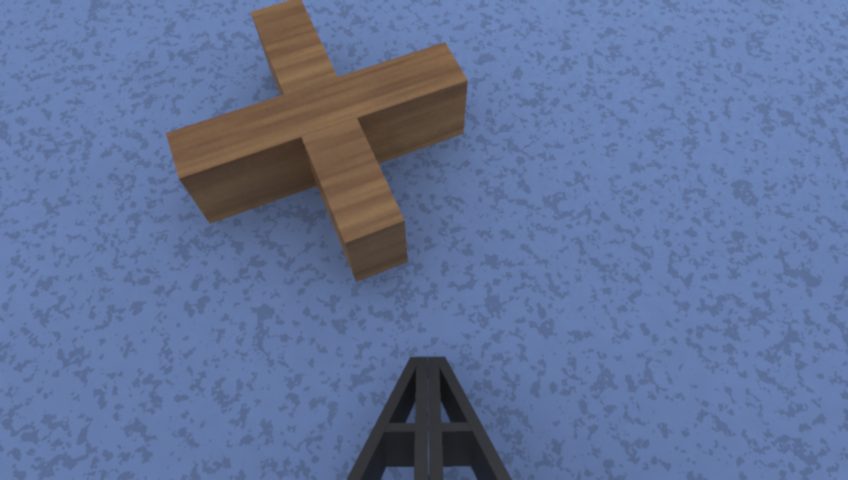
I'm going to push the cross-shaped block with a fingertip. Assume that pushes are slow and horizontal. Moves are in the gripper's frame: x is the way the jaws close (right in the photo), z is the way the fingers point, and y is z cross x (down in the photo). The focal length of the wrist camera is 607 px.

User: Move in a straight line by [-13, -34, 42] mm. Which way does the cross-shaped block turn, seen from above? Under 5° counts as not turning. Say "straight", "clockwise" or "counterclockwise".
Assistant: counterclockwise

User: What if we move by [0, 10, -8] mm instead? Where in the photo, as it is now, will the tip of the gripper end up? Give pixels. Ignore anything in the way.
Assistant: [428, 423]

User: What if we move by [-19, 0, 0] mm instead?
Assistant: [352, 372]
